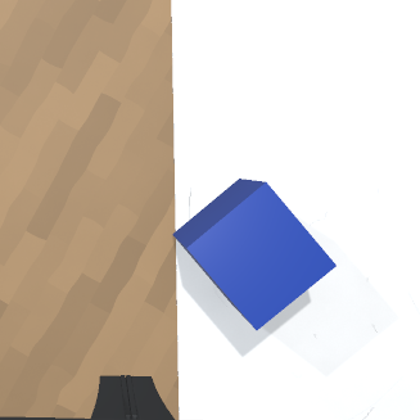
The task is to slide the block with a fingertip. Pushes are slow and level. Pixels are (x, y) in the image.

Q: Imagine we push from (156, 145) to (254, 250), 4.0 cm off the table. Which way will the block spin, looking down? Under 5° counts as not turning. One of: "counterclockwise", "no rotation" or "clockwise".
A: no rotation
